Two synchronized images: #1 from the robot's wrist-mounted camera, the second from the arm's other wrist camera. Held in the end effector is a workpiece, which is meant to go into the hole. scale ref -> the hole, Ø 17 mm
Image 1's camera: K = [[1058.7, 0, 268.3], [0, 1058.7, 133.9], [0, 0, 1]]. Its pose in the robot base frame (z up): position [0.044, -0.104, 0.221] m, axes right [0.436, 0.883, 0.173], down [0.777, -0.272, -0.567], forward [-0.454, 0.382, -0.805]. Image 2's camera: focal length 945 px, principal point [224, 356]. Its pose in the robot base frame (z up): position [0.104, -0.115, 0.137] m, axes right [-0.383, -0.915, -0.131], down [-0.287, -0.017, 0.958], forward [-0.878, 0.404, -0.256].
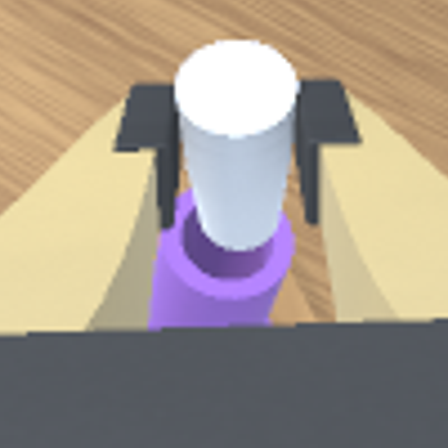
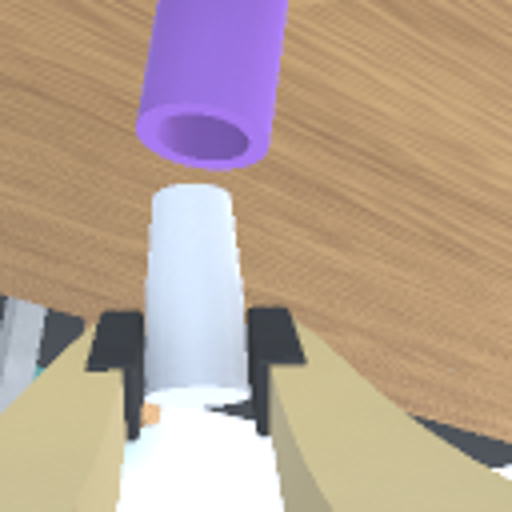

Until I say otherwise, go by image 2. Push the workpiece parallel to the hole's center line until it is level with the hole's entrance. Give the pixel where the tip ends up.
[202, 130]

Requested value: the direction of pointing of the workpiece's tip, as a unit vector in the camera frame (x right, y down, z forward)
[-0.03, -0.97, 0.24]

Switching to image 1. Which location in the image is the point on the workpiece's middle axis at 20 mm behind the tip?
[237, 146]

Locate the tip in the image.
[239, 215]

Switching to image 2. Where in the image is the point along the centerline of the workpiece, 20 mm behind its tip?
[194, 310]

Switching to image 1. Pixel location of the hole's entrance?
[228, 238]

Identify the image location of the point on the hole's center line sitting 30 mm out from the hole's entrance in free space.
[255, 144]

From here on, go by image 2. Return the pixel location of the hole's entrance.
[202, 138]

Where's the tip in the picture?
[191, 199]

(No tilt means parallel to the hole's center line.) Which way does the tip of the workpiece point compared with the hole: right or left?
Left

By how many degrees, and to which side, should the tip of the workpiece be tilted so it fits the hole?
10° to the right

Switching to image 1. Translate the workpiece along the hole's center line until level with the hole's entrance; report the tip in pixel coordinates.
[228, 253]

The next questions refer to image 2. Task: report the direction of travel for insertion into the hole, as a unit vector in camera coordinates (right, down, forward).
[0.13, -0.96, 0.26]

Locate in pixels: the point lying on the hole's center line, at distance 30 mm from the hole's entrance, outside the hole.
[178, 296]

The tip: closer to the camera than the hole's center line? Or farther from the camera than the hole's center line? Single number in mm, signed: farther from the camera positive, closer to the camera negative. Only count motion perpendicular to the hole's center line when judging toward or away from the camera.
-3.1

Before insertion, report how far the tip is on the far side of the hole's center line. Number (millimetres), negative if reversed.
-3.1

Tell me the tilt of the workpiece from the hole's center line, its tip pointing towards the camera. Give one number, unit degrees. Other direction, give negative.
0

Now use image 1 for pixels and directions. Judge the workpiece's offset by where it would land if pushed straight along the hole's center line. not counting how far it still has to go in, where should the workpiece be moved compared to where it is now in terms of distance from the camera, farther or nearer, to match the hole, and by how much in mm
farther, 3.0 mm
